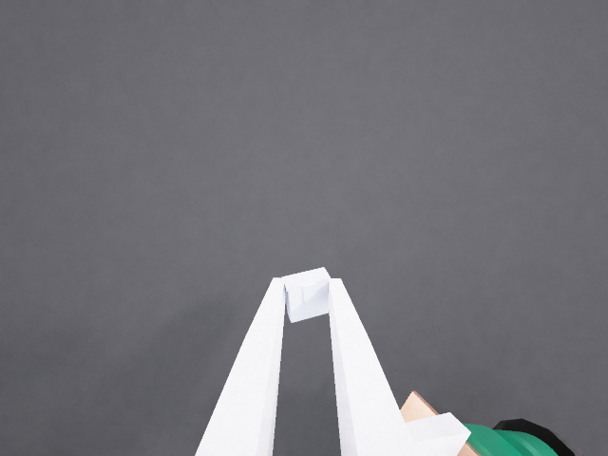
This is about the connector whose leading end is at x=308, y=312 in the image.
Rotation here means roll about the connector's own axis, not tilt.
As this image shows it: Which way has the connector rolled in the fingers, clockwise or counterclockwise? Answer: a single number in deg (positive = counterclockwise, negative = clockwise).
18

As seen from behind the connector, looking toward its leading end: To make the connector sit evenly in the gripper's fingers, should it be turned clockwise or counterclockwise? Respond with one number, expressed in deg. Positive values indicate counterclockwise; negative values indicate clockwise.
-18

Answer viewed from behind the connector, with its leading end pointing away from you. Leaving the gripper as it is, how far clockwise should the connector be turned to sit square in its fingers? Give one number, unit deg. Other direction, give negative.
18
